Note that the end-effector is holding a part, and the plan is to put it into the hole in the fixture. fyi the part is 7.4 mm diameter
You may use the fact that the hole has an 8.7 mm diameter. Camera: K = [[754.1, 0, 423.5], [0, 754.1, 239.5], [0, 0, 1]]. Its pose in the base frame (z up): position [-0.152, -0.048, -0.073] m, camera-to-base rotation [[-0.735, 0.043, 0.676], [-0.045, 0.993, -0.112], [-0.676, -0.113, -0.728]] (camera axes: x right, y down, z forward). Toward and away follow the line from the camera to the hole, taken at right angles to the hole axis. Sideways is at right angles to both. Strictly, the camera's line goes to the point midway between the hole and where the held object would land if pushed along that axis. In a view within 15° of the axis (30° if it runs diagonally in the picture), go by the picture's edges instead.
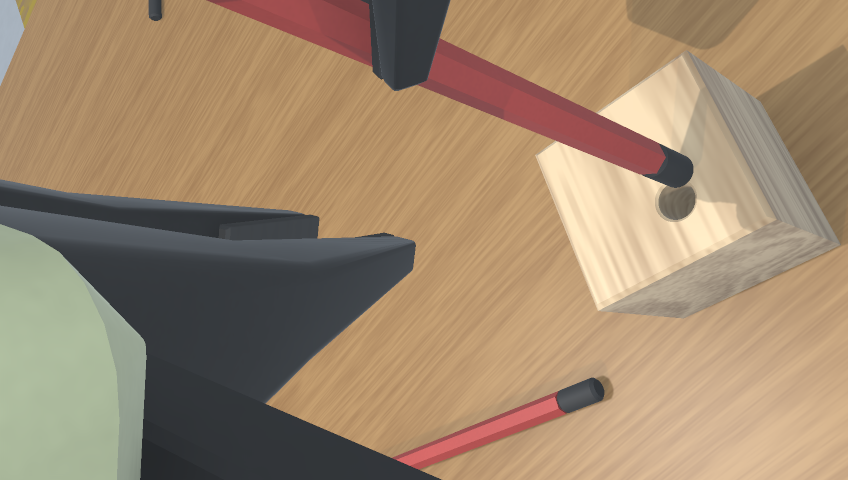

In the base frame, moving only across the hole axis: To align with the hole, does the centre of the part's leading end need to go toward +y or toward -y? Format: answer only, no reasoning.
+y
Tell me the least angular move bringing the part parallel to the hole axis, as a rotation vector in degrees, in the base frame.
[-1, -2, 0]
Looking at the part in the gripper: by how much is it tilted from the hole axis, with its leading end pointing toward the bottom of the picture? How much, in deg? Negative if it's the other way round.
+1
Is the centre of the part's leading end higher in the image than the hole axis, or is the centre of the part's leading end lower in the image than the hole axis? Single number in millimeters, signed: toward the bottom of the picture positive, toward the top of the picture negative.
-6.0
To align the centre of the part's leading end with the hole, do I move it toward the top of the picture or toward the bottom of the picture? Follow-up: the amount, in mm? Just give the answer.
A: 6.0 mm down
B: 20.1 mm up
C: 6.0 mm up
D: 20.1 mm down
A
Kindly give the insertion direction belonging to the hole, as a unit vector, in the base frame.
[0.00, 0.00, -1.00]
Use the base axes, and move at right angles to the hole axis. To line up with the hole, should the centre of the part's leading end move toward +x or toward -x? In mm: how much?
+x, 1.9 mm
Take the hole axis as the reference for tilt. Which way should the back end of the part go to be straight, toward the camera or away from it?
Toward the camera, by 2°.
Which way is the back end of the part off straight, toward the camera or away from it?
Away from the camera, by 2°.
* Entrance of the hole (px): [675, 200]
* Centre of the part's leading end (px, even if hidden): [679, 172]
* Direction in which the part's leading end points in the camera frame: [0.69, 0.14, 0.71]
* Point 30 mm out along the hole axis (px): [608, 176]
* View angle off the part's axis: 29 deg
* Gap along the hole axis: 2.4 mm
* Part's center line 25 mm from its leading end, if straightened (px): [624, 149]
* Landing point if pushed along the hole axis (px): [684, 174]
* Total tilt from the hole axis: 2 deg
